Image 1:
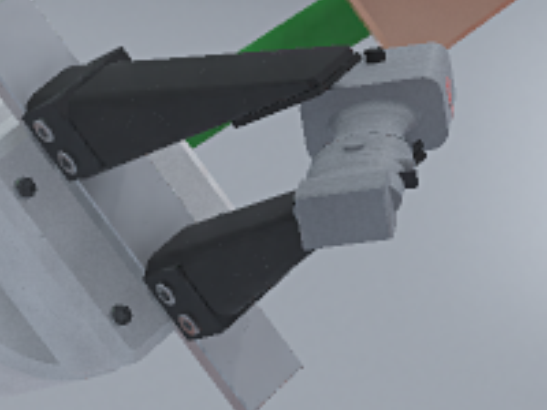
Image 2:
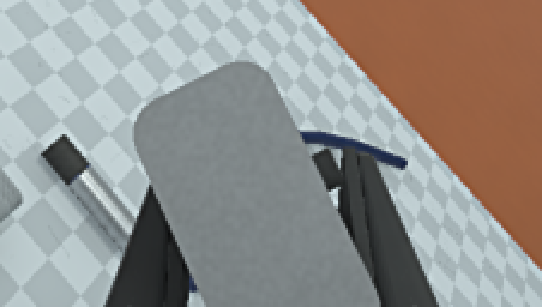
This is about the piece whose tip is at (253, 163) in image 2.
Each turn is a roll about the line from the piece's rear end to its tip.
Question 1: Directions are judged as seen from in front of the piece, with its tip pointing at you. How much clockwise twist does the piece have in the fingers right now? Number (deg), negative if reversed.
+26

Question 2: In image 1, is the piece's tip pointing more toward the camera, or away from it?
Toward

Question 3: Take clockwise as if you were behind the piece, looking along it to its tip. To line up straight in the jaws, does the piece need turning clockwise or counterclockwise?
Clockwise

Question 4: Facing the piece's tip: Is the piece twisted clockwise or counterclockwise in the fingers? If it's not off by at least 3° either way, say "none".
Clockwise
